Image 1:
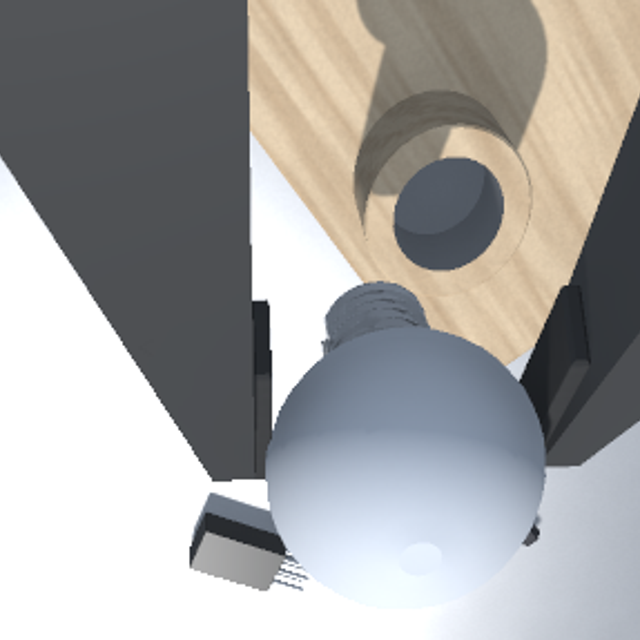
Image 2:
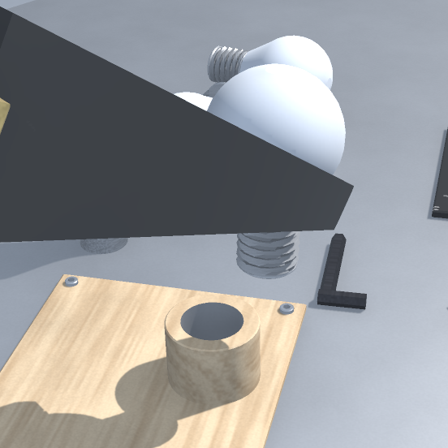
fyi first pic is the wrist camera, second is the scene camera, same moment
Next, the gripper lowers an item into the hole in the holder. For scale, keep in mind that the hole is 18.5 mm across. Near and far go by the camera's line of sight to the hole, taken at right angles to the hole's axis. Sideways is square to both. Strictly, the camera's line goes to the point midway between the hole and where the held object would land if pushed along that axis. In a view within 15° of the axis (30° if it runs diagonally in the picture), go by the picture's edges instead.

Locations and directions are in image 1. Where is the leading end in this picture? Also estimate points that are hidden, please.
[373, 330]
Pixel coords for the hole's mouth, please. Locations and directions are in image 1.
[448, 216]
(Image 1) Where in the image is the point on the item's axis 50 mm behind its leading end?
[414, 528]
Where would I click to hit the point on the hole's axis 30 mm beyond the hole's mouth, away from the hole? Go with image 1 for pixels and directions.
[482, 290]
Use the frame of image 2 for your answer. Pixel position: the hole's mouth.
[211, 320]
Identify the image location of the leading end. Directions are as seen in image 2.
[267, 263]
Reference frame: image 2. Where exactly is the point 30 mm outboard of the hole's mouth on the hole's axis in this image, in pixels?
[208, 233]
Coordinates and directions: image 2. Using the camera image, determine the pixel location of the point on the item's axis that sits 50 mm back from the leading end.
[274, 92]
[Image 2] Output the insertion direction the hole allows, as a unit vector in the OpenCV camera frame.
[0.08, 0.83, 0.55]
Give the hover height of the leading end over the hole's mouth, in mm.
24 mm
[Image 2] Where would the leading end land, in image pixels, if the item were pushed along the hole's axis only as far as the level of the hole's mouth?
[267, 333]
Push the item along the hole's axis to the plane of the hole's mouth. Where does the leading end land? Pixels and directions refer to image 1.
[357, 269]
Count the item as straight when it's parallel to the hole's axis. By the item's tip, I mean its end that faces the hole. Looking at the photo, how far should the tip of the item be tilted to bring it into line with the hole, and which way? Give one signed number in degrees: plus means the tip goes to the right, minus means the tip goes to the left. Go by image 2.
2°
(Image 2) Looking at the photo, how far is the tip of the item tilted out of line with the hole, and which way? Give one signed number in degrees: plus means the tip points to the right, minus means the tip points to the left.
-2°
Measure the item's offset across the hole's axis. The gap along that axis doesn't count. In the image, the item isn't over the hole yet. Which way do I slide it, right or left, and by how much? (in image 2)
Left, 16 mm
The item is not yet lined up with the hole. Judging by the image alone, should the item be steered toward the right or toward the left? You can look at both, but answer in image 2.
Toward the left
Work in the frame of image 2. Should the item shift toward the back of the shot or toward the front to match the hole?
Toward the back
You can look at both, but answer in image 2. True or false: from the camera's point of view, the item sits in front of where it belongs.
True
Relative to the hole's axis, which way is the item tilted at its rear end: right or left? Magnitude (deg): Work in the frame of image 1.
Left, 1°
